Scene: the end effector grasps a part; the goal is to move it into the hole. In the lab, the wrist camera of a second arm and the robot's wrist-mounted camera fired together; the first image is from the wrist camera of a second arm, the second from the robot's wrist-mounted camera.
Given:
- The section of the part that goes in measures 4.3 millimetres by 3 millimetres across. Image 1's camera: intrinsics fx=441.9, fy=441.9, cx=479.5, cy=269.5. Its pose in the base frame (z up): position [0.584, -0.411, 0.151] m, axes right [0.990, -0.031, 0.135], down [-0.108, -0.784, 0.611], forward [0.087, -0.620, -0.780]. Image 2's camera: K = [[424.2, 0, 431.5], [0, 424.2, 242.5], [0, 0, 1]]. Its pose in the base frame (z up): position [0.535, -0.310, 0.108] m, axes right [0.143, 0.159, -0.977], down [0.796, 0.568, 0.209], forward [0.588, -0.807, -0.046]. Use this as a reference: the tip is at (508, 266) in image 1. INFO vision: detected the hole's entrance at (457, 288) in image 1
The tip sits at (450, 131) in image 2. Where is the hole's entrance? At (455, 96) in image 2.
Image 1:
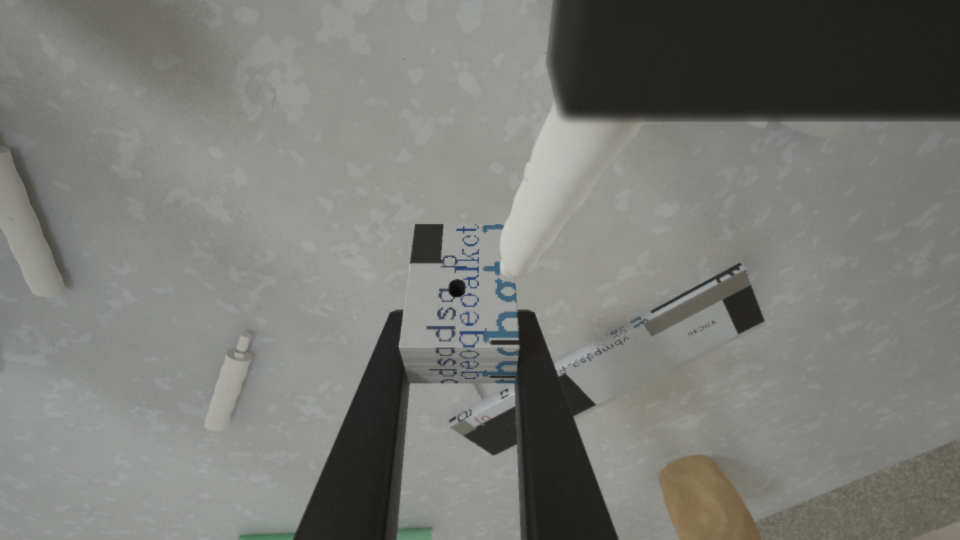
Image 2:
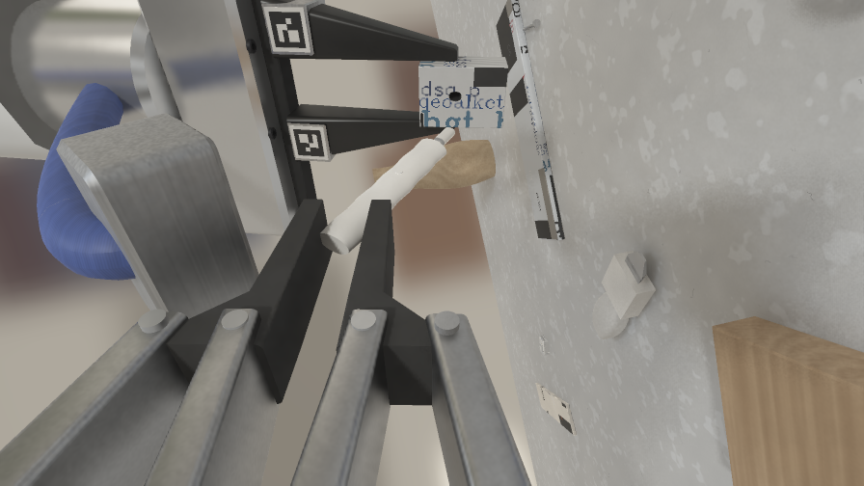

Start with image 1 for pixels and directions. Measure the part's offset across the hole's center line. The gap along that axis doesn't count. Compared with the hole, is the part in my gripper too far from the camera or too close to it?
It's too close to the camera.
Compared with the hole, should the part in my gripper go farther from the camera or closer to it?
It should go farther from the camera.
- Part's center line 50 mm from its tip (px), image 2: (377, 201)
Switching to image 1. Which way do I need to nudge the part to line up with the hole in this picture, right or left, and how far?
Left, 10.2 mm
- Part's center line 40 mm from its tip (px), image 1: (563, 165)
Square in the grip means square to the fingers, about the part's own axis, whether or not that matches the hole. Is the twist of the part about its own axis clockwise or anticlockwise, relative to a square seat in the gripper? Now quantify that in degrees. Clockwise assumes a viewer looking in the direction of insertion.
Clockwise, 5°
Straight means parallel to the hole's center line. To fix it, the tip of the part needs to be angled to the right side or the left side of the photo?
It needs to be angled to the right side.
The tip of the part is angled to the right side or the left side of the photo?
It is angled to the left side.
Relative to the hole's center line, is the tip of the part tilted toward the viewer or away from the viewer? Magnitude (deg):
Away, 24°
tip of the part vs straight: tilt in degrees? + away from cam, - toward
+24°
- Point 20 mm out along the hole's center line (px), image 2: (454, 115)
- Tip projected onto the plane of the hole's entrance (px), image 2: (450, 122)
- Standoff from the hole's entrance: 8.9 mm
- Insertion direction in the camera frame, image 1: [0.00, 0.63, 0.78]
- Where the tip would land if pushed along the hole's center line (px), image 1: (506, 293)
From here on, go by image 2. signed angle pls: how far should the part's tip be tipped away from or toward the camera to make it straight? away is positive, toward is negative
+6°
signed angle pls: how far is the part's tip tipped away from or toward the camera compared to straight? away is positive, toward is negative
-6°
